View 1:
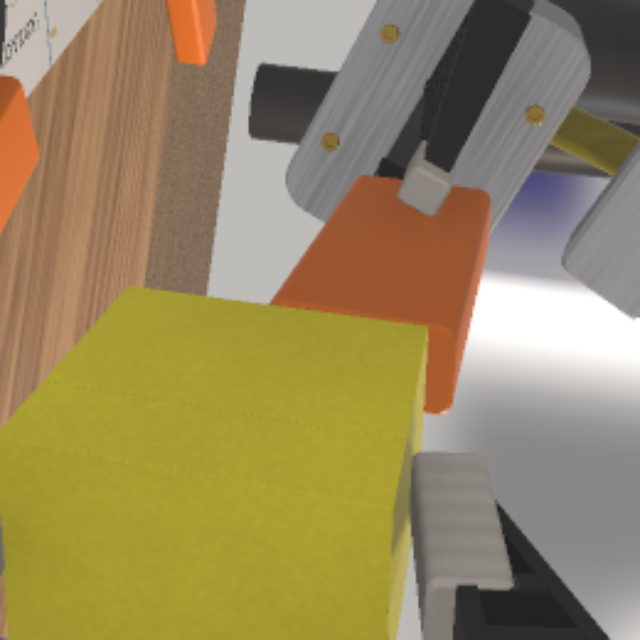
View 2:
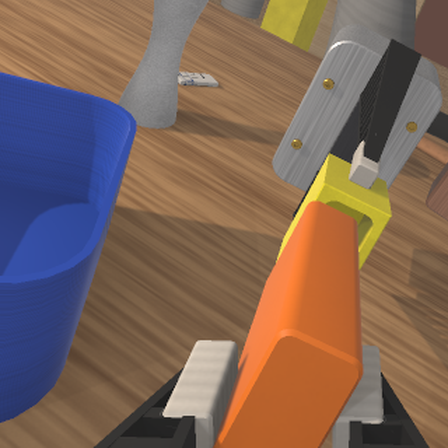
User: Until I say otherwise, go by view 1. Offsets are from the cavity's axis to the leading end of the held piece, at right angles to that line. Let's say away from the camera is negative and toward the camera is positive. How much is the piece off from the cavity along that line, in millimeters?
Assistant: -5.1 mm
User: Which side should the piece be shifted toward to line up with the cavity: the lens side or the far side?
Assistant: the lens side
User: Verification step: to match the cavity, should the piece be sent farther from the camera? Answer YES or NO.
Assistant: NO
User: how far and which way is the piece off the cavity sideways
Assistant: 8.5 mm right
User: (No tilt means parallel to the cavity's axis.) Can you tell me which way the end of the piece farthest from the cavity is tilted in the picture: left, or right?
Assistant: Right
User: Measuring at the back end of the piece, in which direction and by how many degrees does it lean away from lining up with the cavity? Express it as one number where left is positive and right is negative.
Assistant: -4°
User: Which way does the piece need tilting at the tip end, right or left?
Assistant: Right
